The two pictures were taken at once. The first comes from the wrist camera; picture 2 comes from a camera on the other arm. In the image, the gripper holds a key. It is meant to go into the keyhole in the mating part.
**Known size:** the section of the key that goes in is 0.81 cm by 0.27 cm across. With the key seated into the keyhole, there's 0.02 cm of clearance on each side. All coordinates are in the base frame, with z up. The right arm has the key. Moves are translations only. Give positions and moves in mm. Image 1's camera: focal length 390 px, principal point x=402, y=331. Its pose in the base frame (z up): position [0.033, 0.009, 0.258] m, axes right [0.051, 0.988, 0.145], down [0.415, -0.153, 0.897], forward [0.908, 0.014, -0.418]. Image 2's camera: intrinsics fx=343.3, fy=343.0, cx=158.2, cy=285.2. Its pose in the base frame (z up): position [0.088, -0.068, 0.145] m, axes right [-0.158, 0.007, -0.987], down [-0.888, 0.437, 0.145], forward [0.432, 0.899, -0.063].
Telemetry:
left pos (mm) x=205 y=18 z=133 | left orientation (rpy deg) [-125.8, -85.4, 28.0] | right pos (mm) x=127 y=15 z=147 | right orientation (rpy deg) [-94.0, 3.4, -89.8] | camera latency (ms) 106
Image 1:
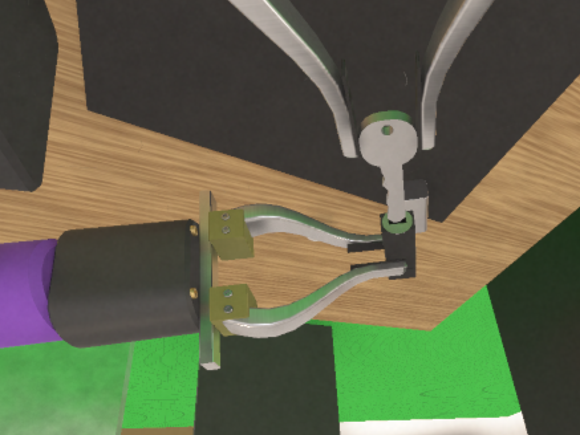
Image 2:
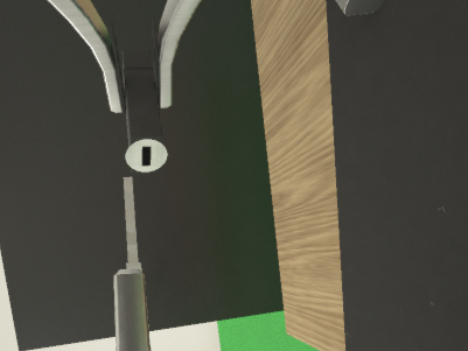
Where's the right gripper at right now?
x=127 y=15 z=147
